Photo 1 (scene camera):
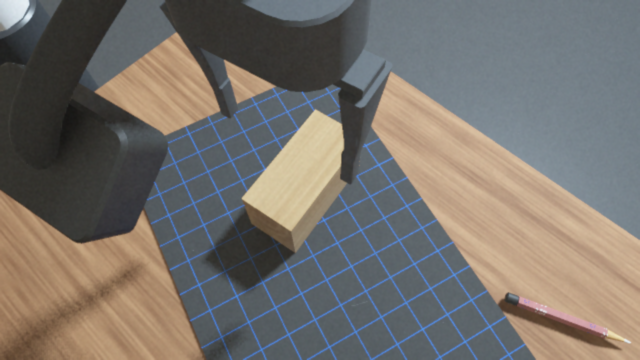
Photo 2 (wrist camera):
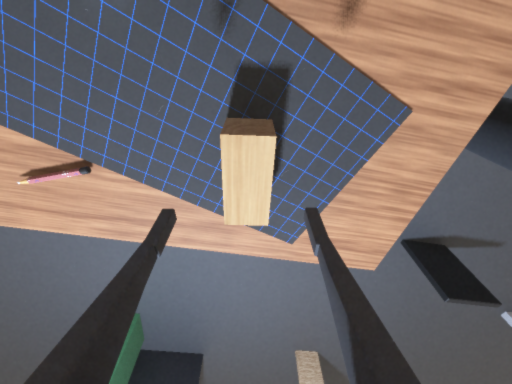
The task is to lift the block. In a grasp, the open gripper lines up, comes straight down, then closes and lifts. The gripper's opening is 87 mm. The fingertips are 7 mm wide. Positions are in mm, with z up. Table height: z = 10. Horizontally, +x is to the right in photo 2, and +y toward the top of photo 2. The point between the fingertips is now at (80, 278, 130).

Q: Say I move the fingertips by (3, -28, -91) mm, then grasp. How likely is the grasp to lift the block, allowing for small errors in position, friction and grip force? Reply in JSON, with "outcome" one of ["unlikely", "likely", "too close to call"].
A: {"outcome": "likely"}

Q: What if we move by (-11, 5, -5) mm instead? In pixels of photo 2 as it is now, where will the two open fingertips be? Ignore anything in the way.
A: (161, 204) and (287, 203)

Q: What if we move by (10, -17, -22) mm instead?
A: (200, 213) and (308, 212)
